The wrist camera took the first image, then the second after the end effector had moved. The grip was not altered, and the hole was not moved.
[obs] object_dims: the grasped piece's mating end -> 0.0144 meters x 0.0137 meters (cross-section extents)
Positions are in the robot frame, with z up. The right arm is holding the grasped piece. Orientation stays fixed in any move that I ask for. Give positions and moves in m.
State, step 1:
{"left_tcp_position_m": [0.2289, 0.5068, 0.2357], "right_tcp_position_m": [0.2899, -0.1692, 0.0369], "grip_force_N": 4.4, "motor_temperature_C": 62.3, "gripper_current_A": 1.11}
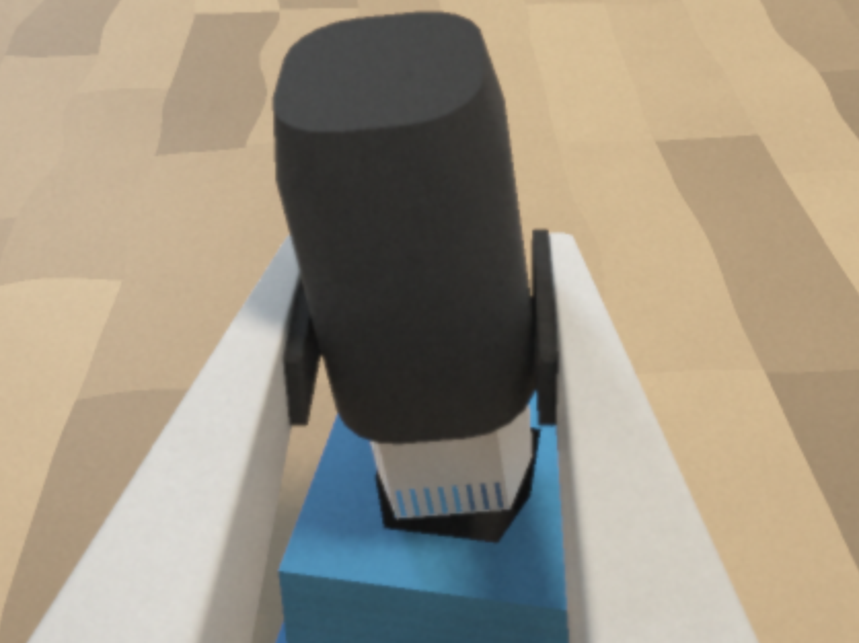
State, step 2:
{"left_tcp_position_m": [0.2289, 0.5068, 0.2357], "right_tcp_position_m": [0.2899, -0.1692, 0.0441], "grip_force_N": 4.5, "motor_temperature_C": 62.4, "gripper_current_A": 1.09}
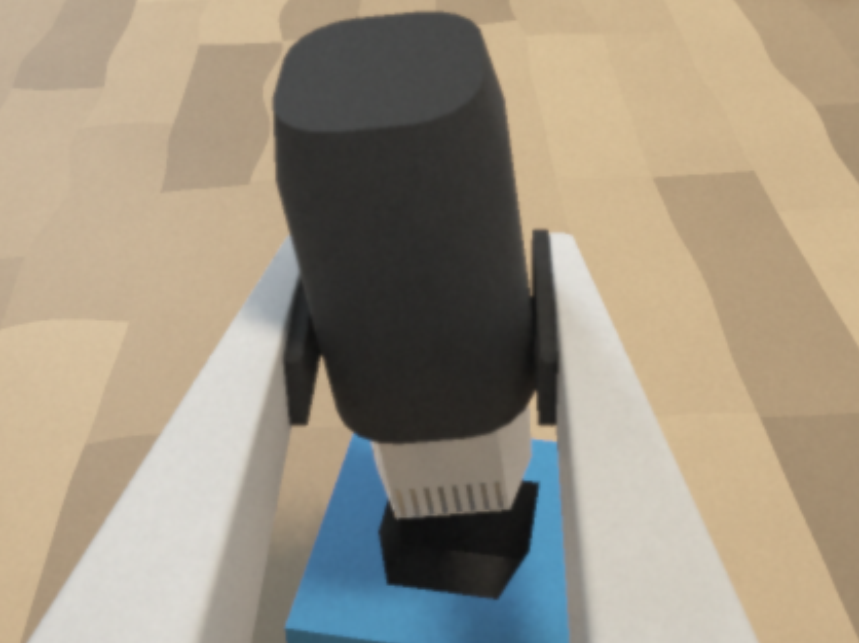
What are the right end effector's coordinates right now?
[0.2899, -0.1692, 0.0441]
